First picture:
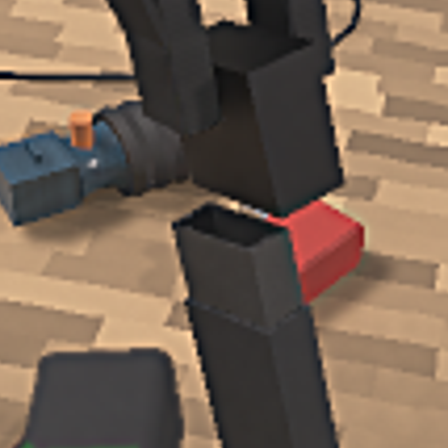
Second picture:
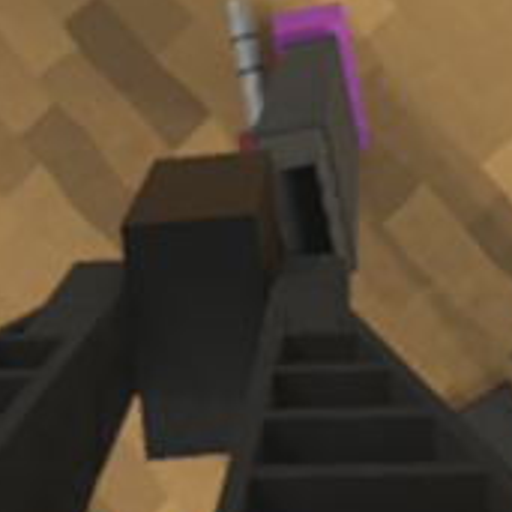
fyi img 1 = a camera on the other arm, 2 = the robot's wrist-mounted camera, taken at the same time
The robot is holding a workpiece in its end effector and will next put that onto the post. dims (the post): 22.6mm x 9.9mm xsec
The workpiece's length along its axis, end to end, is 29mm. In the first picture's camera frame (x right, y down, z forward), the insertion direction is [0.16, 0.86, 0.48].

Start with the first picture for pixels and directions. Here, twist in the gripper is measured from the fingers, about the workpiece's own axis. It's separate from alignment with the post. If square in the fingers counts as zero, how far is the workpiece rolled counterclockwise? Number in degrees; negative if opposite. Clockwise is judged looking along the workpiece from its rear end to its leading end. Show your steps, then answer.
Across its leading end, its midline runs from (234, 202) to (298, 168)
Square in the fingers, that would run from (233, 202) to (300, 169)
So it's rolled about 4° counterclockwise
Final answer: +4
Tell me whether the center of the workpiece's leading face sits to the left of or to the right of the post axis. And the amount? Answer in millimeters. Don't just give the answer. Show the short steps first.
Leading end at (267, 185), post at (229, 225)
Gap along the axis ≈ 3.7 mm
Pushed straight on, it lands at (270, 202)
Its miss has a component of 45.8 px right
Scale that way ≈ 5.26 px/mm
Offset = 45.8 / 5.26 = 8.7 mm
Final answer: 8.7 mm right
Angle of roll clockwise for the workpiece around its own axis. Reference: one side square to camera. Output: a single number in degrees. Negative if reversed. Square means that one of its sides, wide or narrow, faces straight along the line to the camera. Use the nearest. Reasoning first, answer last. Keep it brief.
Across its leading end, its midline runs from (234, 202) to (298, 168)
Square to the camera, that would run from (227, 194) to (307, 176)
So it's rolled about 32° counterclockwise
Final answer: -32
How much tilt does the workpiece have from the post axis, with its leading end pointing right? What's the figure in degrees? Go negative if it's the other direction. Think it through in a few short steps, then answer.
Leading end at (267, 185)
20 mm back along its center line: (245, 89)
If it were straight, that would be at (247, 90)
The difference has a component of 2.4 px left
At about 5.43 px/mm, that's 2.4 / 5.43 = 0.4 mm
Its rear end leans asin(0.4 / 20) = 1° that way, so its leading end points right
Final answer: +1
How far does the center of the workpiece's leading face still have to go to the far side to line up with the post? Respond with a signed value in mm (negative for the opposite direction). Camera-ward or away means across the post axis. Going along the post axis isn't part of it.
-5.8
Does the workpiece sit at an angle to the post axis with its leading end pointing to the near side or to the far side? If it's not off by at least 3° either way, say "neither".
neither
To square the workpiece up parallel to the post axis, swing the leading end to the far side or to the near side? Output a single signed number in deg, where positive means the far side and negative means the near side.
+1
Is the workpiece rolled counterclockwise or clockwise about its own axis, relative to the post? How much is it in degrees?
6° clockwise
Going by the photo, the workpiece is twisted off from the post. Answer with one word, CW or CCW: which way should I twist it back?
CCW
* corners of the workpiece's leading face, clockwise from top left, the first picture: (192, 185), (255, 153), (346, 185), (281, 221)
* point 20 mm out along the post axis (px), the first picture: (207, 130)
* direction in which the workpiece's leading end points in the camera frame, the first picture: [0.19, 0.87, 0.46]
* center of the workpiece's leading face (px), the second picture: (223, 254)
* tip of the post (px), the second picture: (300, 237)
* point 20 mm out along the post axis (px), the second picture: (293, 284)
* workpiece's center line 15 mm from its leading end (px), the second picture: (212, 294)
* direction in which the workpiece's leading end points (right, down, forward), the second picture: [-0.01, -0.09, 1.00]
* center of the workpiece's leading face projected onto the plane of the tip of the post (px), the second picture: (225, 246)
